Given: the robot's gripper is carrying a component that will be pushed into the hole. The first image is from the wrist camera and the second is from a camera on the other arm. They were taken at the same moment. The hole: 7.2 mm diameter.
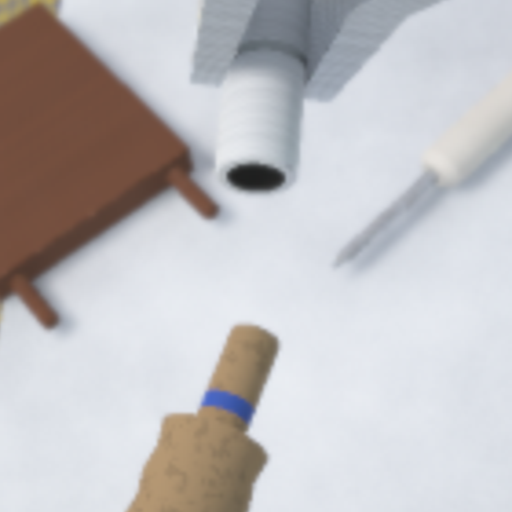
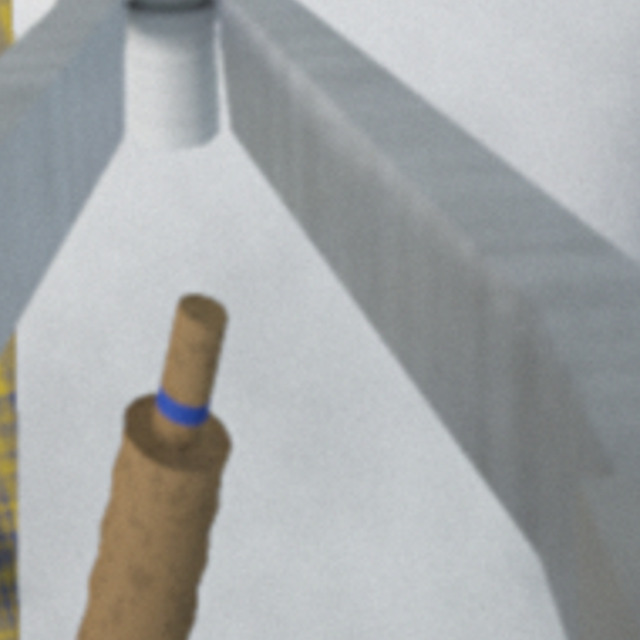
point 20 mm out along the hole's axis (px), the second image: [186, 304]
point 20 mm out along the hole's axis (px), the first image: [242, 325]
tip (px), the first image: [256, 336]
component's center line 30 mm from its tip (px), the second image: [148, 566]
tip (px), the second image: [203, 308]
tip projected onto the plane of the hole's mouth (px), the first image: [269, 182]

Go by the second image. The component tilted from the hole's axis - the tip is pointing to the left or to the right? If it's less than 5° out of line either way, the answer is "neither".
right

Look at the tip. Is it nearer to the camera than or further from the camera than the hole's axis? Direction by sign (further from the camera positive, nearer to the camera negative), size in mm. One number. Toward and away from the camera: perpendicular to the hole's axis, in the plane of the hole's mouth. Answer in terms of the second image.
+1
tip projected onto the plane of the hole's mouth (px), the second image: [193, 128]
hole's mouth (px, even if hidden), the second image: [177, 131]
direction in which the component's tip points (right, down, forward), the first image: [0.40, -0.86, 0.32]

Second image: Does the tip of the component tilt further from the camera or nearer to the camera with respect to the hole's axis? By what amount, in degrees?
further, 1°
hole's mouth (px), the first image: [255, 178]

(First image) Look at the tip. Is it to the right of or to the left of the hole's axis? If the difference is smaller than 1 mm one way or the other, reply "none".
right

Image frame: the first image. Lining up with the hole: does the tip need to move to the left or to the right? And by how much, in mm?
left, 2 mm
